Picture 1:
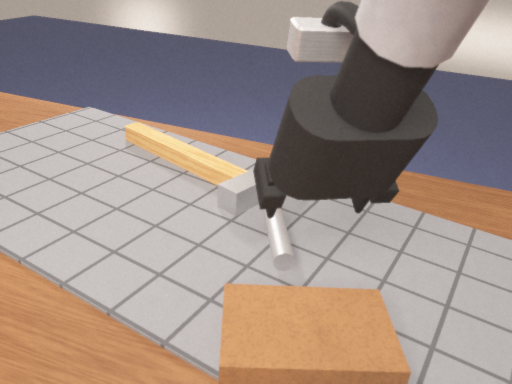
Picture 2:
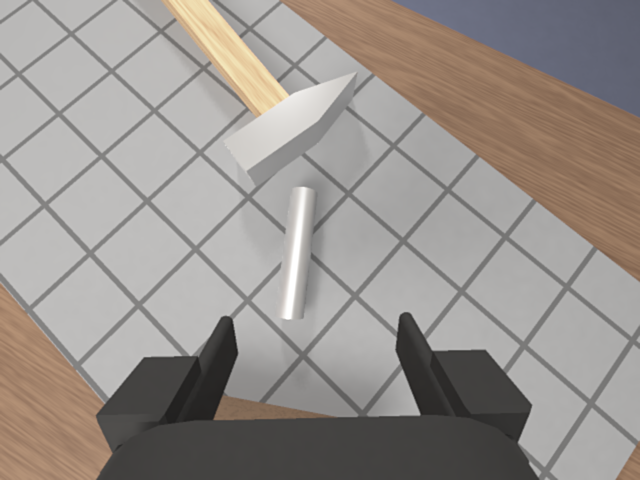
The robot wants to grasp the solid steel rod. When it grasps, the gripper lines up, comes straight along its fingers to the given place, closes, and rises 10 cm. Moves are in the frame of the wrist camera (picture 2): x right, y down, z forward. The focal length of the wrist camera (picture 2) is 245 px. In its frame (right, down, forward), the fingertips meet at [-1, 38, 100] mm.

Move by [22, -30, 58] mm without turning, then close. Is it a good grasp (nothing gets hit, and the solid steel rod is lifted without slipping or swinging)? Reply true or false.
false

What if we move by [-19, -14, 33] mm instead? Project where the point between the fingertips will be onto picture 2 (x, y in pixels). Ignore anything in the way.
[283, 284]

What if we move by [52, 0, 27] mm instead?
[417, 313]
